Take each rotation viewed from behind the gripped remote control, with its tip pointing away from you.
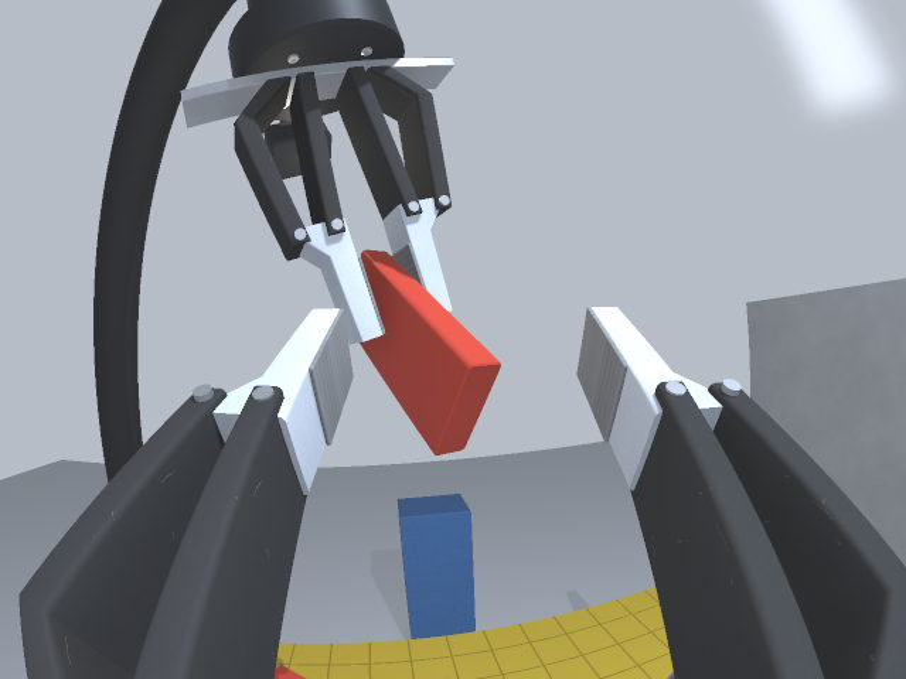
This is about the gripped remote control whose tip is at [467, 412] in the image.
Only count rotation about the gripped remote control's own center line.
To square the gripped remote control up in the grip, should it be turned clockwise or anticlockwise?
clockwise
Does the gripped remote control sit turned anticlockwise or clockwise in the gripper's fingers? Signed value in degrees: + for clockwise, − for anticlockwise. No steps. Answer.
-20
